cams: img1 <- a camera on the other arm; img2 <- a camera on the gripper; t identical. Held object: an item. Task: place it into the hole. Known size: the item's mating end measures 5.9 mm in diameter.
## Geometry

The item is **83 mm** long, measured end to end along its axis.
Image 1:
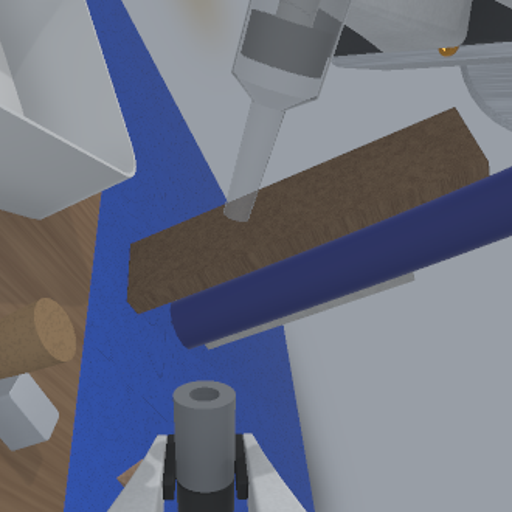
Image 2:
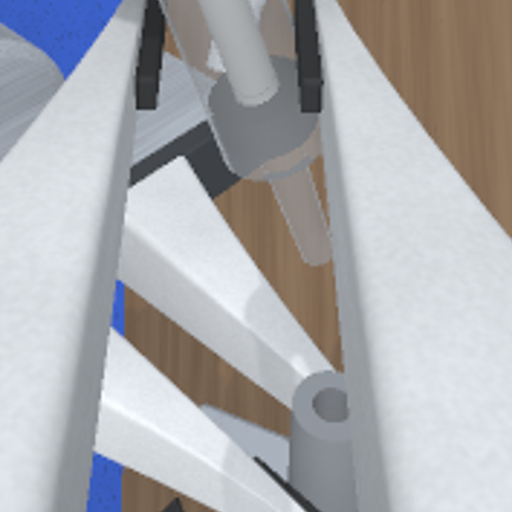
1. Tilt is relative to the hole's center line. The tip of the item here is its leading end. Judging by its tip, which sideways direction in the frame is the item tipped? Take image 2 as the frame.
Right
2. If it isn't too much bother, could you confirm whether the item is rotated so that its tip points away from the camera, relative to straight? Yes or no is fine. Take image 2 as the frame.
Yes
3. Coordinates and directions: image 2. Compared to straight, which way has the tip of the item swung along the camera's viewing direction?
Away from the camera
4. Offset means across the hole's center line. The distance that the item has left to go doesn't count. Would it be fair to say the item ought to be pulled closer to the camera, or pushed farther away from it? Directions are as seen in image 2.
pushed
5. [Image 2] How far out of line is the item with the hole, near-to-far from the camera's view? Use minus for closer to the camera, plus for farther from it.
-4.8 mm
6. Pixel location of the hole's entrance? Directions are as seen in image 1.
(204, 394)
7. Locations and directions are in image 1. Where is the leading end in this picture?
(235, 216)
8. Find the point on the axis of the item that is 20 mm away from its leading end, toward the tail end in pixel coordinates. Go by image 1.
(270, 99)
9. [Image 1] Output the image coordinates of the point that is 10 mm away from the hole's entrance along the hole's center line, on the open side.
(203, 350)
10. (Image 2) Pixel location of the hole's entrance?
(332, 405)
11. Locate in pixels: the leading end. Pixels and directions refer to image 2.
(318, 252)
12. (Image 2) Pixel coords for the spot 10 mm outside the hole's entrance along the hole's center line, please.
(336, 360)
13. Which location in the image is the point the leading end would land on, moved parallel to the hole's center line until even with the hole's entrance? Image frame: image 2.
(307, 428)
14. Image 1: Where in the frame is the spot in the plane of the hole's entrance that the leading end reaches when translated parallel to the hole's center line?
(233, 394)
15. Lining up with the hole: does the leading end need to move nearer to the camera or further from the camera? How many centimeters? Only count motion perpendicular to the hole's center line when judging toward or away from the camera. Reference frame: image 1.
0.00 cm
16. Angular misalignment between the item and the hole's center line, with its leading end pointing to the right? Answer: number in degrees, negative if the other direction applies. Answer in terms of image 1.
-15.4
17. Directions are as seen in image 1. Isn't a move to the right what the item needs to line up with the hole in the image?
No
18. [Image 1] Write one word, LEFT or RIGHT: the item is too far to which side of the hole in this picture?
RIGHT
